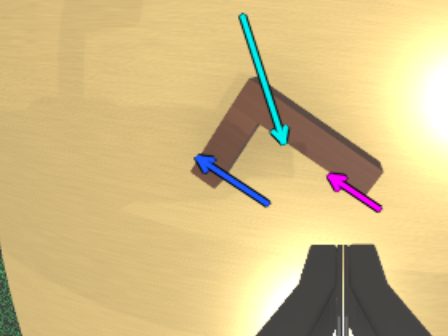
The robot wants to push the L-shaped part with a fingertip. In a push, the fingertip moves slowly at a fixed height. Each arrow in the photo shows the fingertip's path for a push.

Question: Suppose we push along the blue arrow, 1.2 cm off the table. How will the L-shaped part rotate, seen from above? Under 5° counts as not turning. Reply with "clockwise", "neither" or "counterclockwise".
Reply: clockwise

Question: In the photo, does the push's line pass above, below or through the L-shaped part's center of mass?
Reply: Below it

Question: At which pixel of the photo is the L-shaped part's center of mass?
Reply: (280, 138)

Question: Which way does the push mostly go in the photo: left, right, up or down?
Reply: left
